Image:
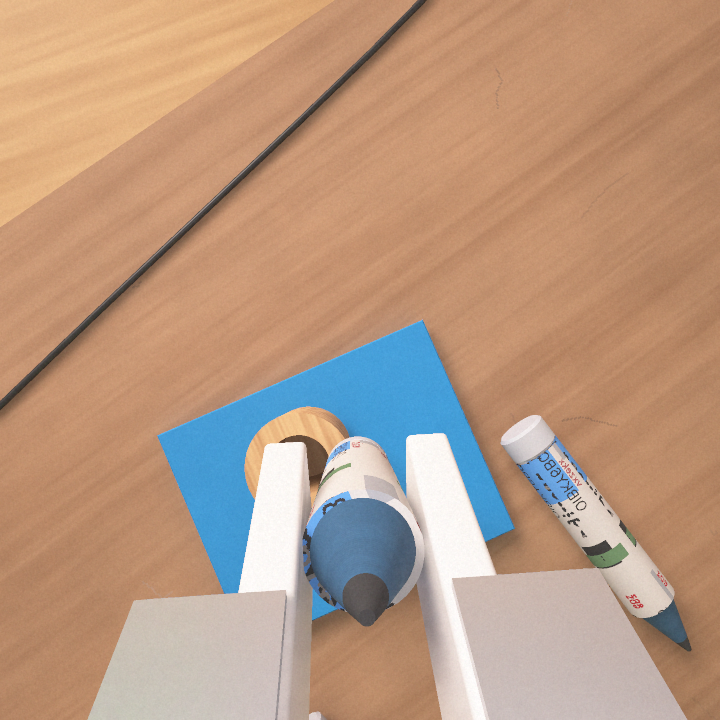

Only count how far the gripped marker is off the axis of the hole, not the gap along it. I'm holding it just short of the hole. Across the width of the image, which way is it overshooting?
To the right.
